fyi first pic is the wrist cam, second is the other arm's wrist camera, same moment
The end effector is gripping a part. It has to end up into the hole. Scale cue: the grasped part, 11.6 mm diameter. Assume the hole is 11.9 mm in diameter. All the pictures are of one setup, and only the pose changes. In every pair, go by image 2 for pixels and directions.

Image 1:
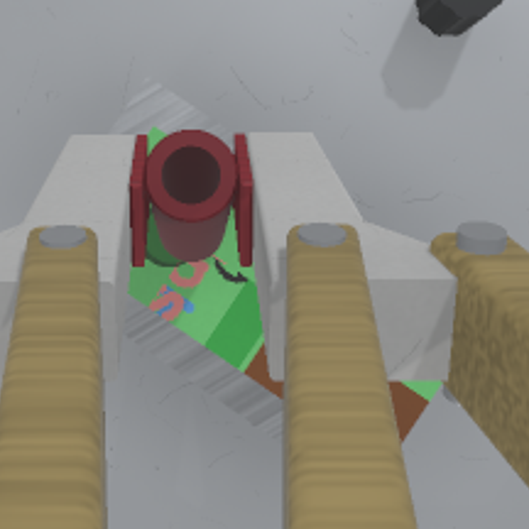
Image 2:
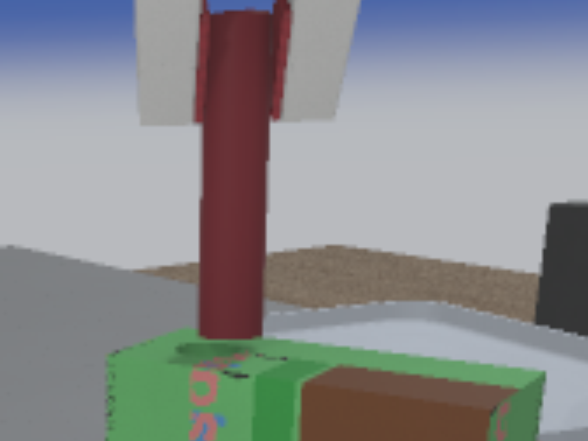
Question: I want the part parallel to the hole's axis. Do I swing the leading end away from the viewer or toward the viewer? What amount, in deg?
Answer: 6 deg away
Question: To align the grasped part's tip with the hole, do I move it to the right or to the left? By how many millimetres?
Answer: 3.9 mm left
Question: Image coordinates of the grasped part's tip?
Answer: (230, 336)
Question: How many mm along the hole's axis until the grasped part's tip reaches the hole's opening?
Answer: 2.1 mm

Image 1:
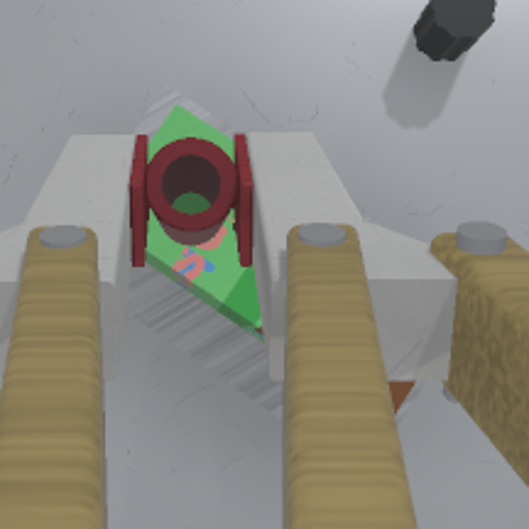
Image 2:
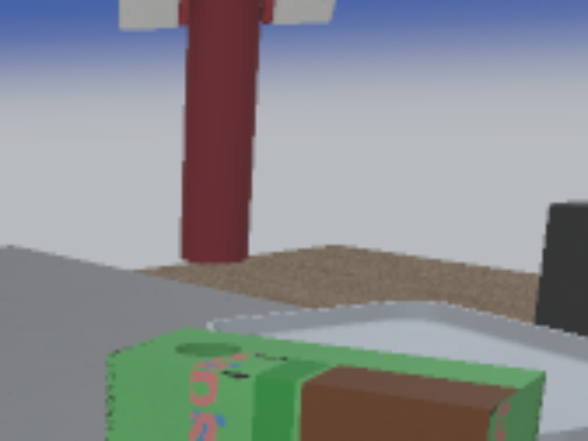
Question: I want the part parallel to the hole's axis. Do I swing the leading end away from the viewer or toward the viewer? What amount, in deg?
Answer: 3 deg toward
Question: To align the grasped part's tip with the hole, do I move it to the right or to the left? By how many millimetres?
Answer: 0.5 mm left
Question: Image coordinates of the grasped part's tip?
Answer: (213, 256)
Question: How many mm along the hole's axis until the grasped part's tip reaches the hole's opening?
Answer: 17.3 mm
